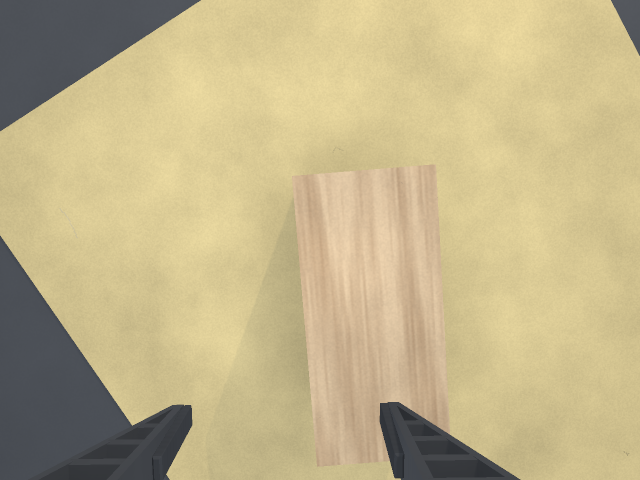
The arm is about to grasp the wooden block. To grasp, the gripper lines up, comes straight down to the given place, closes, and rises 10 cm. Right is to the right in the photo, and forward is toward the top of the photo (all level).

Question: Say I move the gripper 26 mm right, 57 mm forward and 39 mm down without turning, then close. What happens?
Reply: It's held firmly, and lifts cleanly.

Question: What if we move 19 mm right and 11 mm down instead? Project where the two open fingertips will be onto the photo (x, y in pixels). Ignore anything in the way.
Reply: (261, 397) and (433, 395)

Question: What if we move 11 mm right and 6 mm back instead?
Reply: (230, 436) and (416, 433)

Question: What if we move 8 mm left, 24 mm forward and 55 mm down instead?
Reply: (207, 290) and (342, 288)
